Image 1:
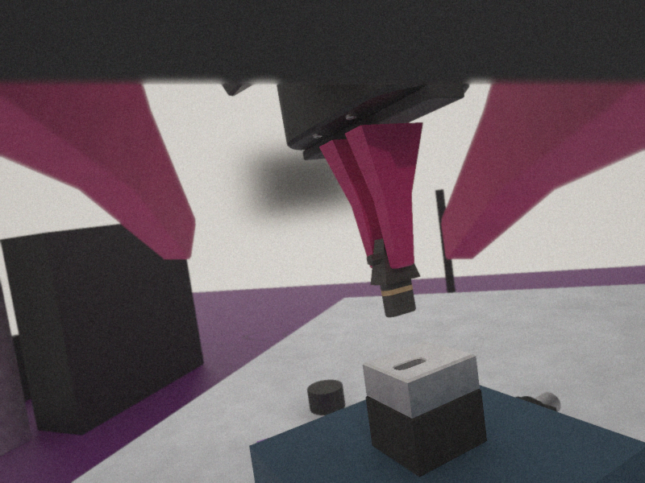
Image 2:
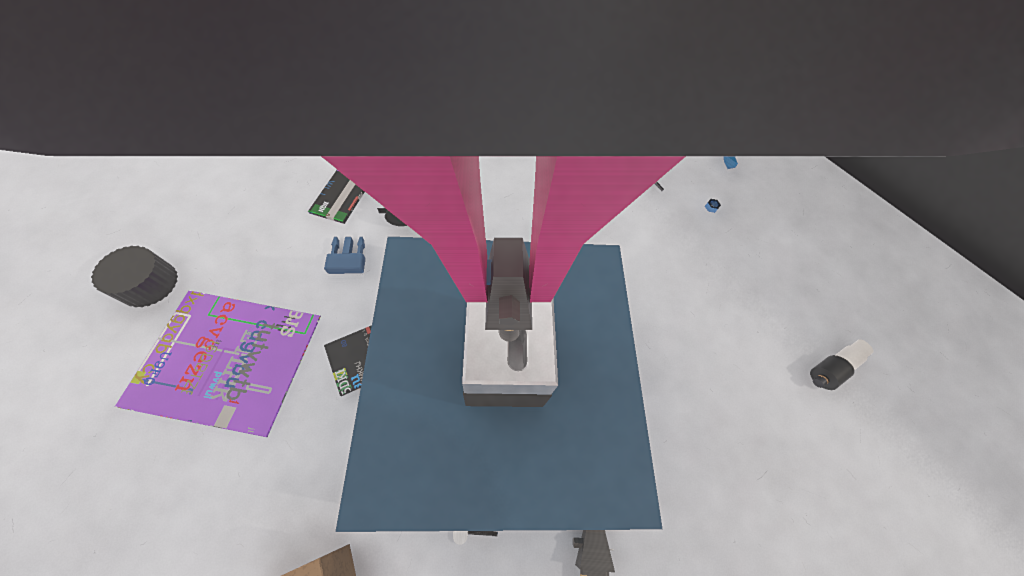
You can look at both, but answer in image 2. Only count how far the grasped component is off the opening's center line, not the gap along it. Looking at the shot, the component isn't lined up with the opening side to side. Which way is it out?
Left

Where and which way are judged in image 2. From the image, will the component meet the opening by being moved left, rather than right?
No

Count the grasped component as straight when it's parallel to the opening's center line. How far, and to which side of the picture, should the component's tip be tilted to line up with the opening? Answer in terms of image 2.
4° to the left

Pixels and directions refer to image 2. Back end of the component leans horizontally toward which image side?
Left

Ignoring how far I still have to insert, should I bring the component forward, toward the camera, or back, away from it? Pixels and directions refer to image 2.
I should bring it forward.

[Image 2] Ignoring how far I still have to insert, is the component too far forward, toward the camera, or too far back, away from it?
It's too far back.
